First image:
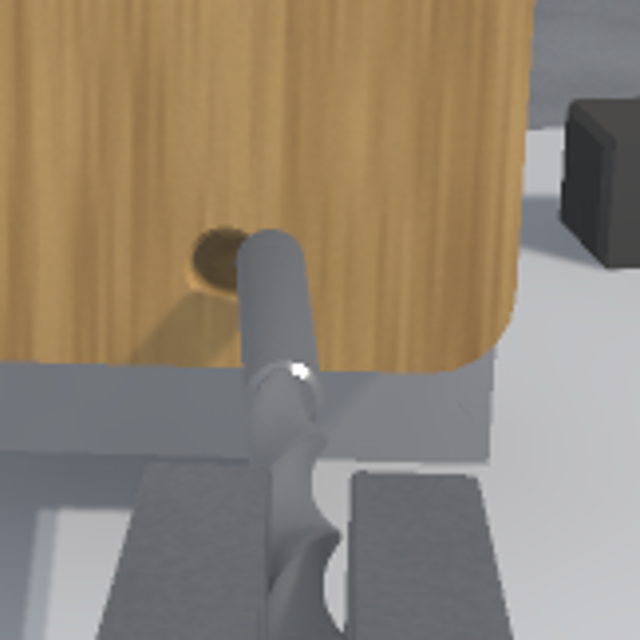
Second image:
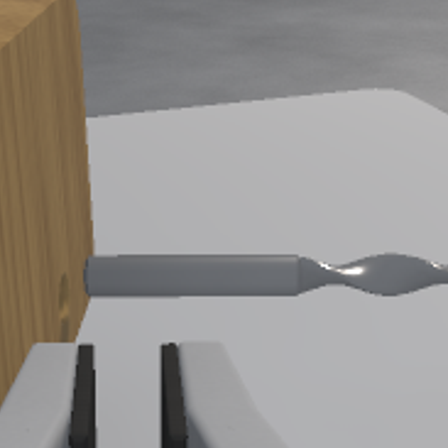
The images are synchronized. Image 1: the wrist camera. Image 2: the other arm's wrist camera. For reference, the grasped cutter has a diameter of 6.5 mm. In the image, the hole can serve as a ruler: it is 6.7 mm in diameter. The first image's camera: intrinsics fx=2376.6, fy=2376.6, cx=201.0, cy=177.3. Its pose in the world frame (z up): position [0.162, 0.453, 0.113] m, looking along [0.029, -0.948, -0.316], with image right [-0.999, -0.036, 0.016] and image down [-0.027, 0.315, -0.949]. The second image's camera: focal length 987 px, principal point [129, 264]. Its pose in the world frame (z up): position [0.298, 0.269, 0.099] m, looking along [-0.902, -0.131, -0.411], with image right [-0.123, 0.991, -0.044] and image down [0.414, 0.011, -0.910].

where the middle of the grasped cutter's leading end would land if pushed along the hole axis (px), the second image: [68, 275]
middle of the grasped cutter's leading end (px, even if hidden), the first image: [269, 259]

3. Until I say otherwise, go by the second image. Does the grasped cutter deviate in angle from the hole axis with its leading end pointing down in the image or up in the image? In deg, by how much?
down, 1°
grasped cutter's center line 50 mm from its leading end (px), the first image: [293, 494]
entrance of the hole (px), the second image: [64, 299]
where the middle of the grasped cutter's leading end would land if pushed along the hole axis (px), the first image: [270, 249]

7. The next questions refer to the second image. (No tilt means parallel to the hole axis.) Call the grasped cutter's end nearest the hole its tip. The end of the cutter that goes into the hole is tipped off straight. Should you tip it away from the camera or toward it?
away
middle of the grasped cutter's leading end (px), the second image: [85, 276]
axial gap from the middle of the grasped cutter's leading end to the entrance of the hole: 2.8 mm

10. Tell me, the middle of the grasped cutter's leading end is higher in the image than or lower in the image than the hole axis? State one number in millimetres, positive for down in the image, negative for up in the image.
-3.6

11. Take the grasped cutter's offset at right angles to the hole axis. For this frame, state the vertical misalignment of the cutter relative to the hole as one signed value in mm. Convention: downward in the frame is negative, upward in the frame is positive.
+3.6 mm
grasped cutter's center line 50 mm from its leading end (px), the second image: [414, 274]

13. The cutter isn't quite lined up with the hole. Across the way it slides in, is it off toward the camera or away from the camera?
away

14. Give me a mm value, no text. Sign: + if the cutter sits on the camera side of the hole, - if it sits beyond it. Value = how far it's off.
-2.9
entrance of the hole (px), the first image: [225, 267]
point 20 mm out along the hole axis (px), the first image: [219, 346]
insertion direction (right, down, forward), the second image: [-0.99, -0.01, 0.13]
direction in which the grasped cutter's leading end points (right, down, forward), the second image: [-1.00, 0.01, 0.09]
